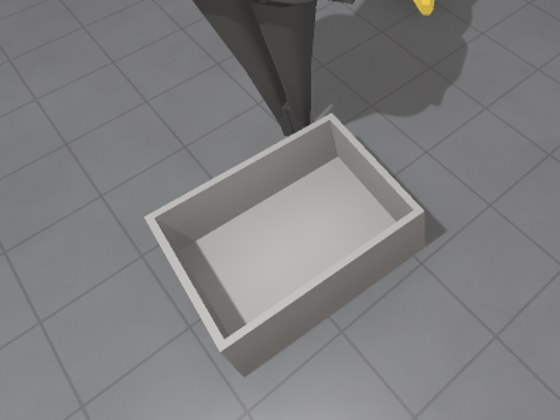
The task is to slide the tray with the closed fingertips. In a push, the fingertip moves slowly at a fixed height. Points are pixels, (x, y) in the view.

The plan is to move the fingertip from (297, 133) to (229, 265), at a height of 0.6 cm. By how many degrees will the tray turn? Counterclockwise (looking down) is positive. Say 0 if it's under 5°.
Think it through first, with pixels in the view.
In the view, it goes mostly down.
The center of mass is at (294, 237). Projected to the push's height, it's at (296, 244).
The push's line passes left of the center of mass.
Pushing down, left of the center of mass, turns it counterclockwise.
Answer: 22
